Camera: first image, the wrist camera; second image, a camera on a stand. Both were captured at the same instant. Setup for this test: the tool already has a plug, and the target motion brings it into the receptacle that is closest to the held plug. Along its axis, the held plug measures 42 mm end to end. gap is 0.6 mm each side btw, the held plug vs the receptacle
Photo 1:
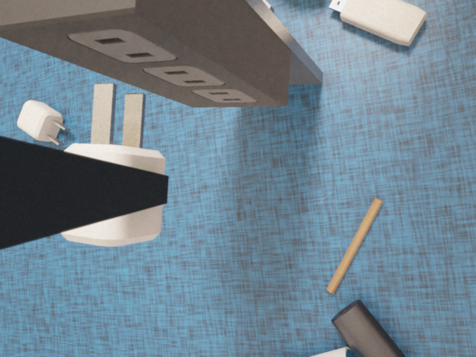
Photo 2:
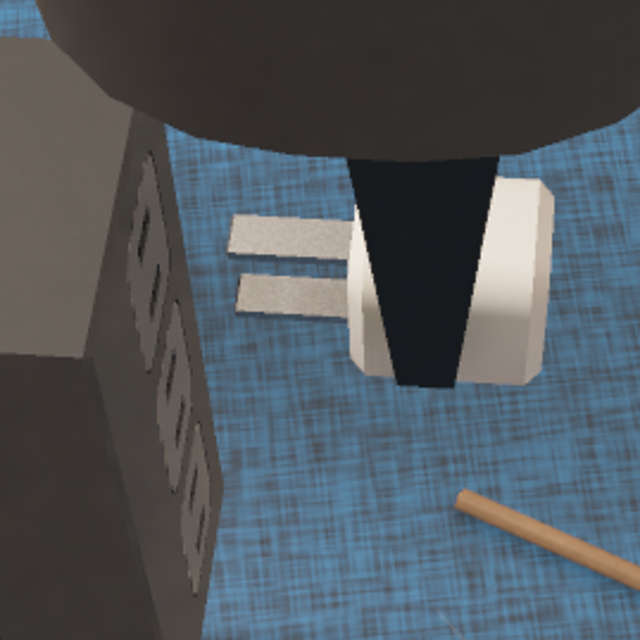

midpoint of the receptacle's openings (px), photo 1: [125, 48]
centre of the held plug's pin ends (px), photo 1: [121, 88]
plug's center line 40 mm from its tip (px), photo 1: [112, 231]
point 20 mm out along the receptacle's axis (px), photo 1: [120, 119]
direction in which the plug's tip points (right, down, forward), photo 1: [0.06, -1.00, 0.00]
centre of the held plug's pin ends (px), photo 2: [232, 266]
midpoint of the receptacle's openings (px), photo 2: [149, 264]
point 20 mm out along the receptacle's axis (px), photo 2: [296, 273]
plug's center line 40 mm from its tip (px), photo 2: [531, 284]
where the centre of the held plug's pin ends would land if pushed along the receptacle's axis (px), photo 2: [149, 261]
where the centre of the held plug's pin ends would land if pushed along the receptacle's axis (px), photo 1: [124, 47]
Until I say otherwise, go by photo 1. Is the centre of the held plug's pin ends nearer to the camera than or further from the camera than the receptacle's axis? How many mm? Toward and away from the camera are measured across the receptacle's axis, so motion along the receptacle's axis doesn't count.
nearer, 0.5 mm
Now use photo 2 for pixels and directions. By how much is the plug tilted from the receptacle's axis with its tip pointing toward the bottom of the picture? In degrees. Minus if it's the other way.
0
